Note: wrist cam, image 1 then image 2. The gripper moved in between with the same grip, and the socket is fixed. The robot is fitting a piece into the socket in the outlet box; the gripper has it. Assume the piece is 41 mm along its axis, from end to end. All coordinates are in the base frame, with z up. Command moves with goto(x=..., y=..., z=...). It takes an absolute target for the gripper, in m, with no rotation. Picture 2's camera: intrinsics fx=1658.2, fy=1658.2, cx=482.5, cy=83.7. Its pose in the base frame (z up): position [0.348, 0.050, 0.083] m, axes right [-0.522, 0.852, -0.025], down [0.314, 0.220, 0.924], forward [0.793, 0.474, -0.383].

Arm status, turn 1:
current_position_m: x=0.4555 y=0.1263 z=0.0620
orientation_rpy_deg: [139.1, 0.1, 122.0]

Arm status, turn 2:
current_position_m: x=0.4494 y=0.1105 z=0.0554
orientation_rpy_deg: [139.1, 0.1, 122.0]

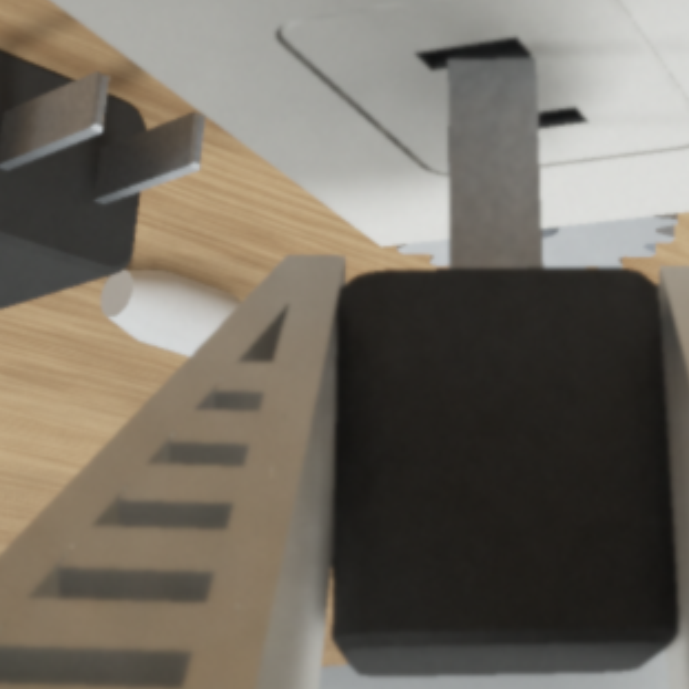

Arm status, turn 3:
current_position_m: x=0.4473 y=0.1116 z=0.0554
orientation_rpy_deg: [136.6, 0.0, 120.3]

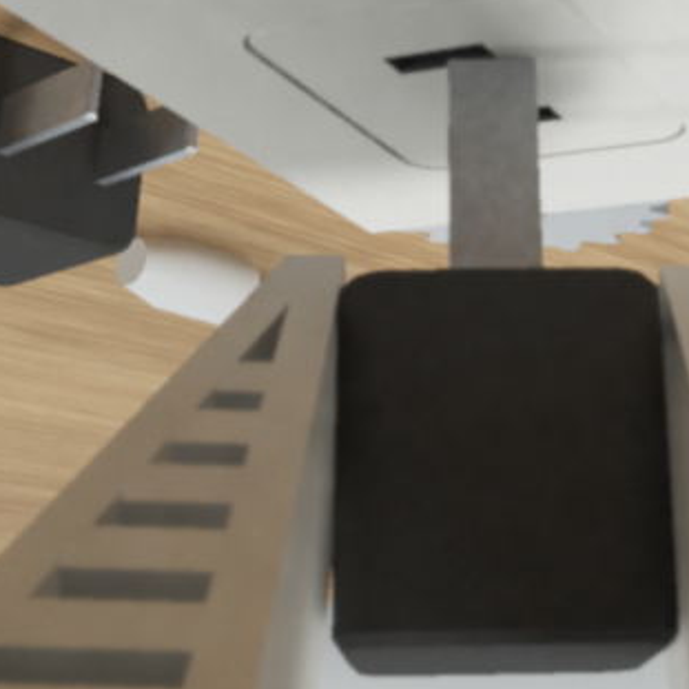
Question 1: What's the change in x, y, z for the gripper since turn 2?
x=-0.0021 y=0.0011 z=0.0000
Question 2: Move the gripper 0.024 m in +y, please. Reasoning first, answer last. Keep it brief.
Now at x=0.4473 y=0.1116 z=0.0554
Move by x=0.0000 y=0.0240 z=0.0000
x: 0.4473 + 0.0000 = 0.4473
y: 0.1116 + 0.0240 = 0.1356
z: 0.0554 + 0.0000 = 0.0554
Answer: goto(x=0.4473, y=0.1356, z=0.0554)
